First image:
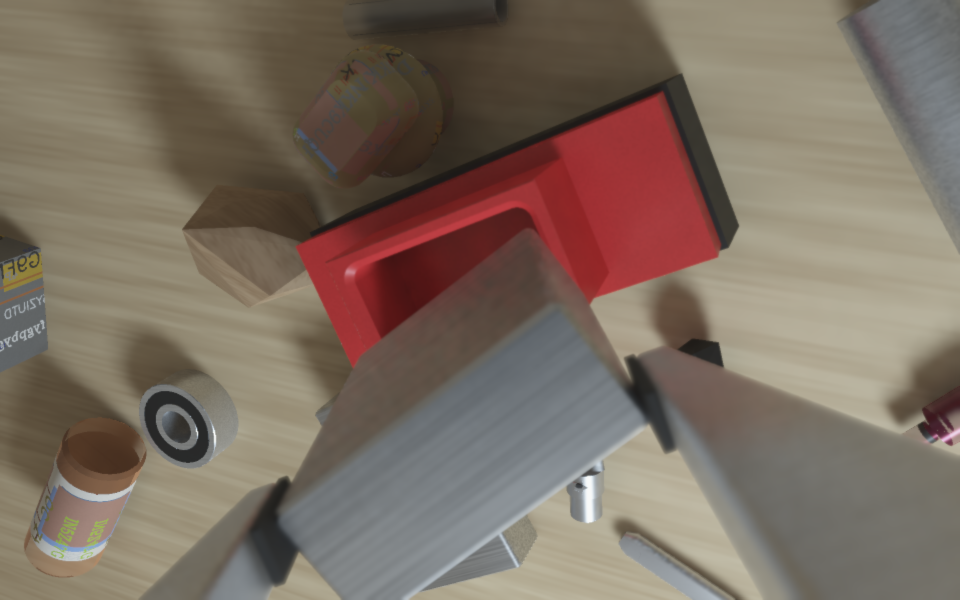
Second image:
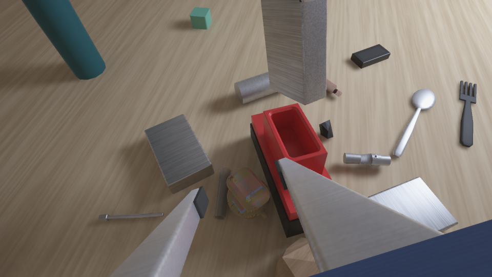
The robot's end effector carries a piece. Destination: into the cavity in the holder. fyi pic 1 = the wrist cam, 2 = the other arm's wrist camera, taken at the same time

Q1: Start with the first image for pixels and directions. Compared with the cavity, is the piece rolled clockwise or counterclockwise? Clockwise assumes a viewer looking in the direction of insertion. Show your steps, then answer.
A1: Across its tip, its midline runs from [387, 392] to [556, 264]
Matched to the cavity, that would run from [373, 370] to [570, 288]
So it's rolled about 15° counterclockwise
So: counterclockwise
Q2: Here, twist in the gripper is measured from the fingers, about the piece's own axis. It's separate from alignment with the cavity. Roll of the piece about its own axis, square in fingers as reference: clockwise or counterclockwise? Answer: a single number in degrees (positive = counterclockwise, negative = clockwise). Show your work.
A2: Across its tip, its midline runs from [387, 392] to [556, 264]
Square in the fingers, that would run from [371, 365] to [572, 293]
So it's rolled about 18° counterclockwise
So: 18
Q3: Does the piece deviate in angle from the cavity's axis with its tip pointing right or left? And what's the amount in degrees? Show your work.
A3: Tip at [470, 329]
50 mm back along its center line: [465, 395]
If it were straight, that would be at [384, 423]
The difference has a component of 76.6 px right
At about 5.3 px/mm, that's 76.6 / 5.3 = 14.5 mm
Its rear end leans asin(14.5 / 50) = 17° that way, so its tip points left
So: left, 17 degrees
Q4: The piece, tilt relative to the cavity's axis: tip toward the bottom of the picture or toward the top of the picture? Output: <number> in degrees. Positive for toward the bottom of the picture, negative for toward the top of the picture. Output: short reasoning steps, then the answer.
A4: Tip at [470, 329]
50 mm back along its center line: [465, 395]
If it were straight, that would be at [384, 423]
The difference has a component of 33.0 px toward the top of the picture
At about 5.08 px/mm, that's 33.0 / 5.08 = 6.5 mm
Its rear end leans asin(6.5 / 50) = 7° that way, so its tip points toward the bottom of the picture
So: 7
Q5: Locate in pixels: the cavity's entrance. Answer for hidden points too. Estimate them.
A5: [450, 284]
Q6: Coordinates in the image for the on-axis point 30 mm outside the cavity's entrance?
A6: [408, 322]
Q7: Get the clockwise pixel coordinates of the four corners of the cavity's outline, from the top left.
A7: [346, 273], [523, 204], [562, 297], [385, 356]
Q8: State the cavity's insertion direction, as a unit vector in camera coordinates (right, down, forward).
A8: [0.30, -0.31, 0.90]
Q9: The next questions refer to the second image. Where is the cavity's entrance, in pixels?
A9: [292, 130]
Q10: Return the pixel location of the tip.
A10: [296, 92]
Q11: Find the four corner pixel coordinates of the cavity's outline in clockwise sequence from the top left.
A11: [269, 113], [295, 107], [319, 149], [290, 157]
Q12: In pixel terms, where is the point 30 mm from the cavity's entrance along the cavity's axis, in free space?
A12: [295, 105]
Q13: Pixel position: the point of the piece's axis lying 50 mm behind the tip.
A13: [292, 30]
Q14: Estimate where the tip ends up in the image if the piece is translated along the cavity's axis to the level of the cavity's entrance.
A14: [293, 117]
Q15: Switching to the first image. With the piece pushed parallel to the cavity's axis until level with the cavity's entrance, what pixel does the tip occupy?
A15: [506, 290]
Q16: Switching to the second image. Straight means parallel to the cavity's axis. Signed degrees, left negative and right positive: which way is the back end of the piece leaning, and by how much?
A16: -8°
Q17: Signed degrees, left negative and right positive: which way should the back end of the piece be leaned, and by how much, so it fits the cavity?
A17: +8°
